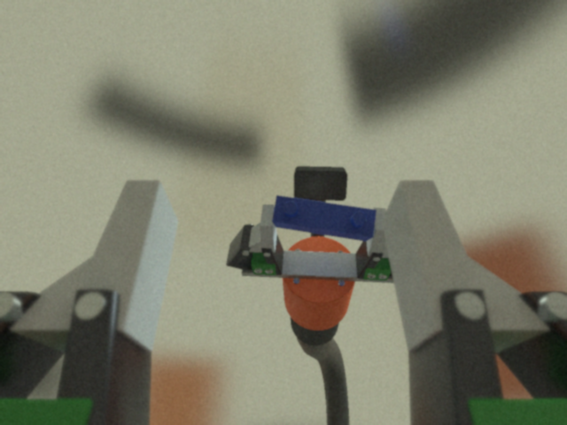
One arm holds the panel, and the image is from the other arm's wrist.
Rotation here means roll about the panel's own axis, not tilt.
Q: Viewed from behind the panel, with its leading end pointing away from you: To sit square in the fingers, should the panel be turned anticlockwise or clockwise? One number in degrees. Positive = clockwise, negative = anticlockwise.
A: 6.9
